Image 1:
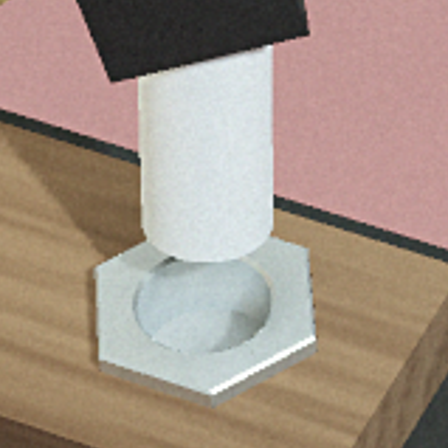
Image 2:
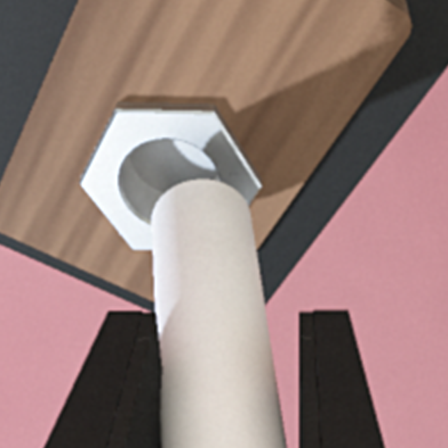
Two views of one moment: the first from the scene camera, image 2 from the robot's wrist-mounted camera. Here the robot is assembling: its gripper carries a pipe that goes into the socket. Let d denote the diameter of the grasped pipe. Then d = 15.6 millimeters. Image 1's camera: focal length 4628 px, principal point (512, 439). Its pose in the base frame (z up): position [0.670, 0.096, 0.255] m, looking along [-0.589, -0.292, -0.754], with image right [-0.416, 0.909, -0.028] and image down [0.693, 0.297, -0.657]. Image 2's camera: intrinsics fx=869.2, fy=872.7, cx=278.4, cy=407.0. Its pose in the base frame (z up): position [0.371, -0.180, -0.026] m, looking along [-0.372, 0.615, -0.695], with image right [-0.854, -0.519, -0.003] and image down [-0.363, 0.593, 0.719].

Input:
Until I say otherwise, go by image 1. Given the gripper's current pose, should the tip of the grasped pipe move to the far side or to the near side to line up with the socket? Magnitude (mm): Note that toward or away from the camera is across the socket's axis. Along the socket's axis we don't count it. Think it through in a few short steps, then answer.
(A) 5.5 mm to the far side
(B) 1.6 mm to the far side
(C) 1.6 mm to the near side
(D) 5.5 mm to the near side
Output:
Image 1: tip at (207, 221), socket at (204, 300)
Image 2: tip at (201, 221), socket at (170, 186)
Let g be the gap along the axis, d the offset away from image 1's camera, and s the offset to the right in image 1
s ≈ 1.5 mm
In image 1 it looks 9.4 mm out along the axis: 0.68 g + 0.73 d = 9.4
In image 2 it looks 5.7 mm across the axis (right is positive): 0.97 d + 0.24 s = 5.7
Solving: g = 7.9 mm, d = 5.5 mm
Final answer: D

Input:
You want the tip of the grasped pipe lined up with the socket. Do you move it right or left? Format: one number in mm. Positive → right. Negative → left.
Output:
-1.5

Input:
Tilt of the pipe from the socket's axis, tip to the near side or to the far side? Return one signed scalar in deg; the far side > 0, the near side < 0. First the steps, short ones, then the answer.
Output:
If it were straight, the pipe would be seen about 44° from end-on
It's seen about 51° from end-on
Its rear end leans 51 - 44 = 7° to the far side, so its tip points to the near side
Final answer: -7

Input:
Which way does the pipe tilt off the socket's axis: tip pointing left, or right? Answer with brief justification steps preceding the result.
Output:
Tip at (207, 221)
20 mm back along its center line: (205, 87)
If it were straight, that would be at (194, 102)
The difference has a component of 12.6 px right
At about 8.61 px/mm, that's 12.6 / 8.61 = 1.5 mm
Its rear end leans asin(1.5 / 20) = 4° that way, so its tip points left
Final answer: left
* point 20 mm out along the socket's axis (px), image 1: (190, 184)
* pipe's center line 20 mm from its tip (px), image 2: (210, 308)
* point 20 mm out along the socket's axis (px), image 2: (158, 260)
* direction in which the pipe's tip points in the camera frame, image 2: [-0.12, -0.76, 0.64]
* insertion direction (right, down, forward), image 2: [0.00, -0.72, 0.70]
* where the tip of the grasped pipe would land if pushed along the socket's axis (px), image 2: (204, 193)
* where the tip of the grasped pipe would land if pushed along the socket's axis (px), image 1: (212, 266)

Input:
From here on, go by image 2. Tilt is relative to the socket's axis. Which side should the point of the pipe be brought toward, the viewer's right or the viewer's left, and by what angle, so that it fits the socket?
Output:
The viewer's right, 8°

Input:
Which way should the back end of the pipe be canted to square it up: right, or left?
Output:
It should be canted left.

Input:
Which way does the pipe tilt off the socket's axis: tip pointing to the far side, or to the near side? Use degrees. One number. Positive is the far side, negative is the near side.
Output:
-3
